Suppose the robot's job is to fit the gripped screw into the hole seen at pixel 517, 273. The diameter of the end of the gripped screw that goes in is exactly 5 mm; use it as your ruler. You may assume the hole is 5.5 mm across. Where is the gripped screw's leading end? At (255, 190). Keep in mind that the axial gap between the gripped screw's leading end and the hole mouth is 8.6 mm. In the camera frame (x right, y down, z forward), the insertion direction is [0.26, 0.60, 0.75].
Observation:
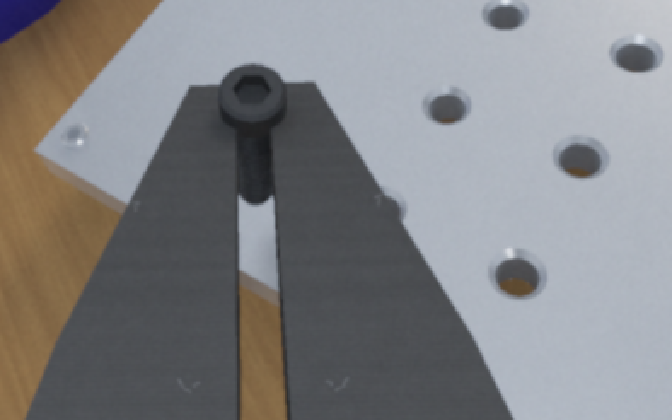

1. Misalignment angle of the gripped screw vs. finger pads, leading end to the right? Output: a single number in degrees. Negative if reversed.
0
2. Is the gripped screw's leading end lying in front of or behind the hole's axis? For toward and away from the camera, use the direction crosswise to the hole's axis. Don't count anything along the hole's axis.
Behind
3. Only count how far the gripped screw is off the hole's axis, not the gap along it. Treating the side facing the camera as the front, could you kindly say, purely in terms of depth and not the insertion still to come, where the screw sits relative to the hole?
Behind it
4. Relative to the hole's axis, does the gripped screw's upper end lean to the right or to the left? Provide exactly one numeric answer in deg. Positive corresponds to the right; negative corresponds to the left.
11
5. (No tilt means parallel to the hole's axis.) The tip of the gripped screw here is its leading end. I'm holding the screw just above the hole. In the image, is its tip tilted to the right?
No
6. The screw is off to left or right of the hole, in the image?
Left
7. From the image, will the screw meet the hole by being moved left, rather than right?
No
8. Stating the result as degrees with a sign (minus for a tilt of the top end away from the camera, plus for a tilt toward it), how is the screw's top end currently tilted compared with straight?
+7°
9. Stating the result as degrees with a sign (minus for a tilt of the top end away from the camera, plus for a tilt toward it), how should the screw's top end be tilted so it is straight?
-7°
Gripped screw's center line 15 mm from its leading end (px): (253, 138)
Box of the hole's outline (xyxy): [494, 254, 539, 293]
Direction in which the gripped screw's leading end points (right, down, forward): [0.07, 0.54, 0.84]
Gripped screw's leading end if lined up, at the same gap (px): (518, 243)
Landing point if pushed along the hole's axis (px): (268, 219)
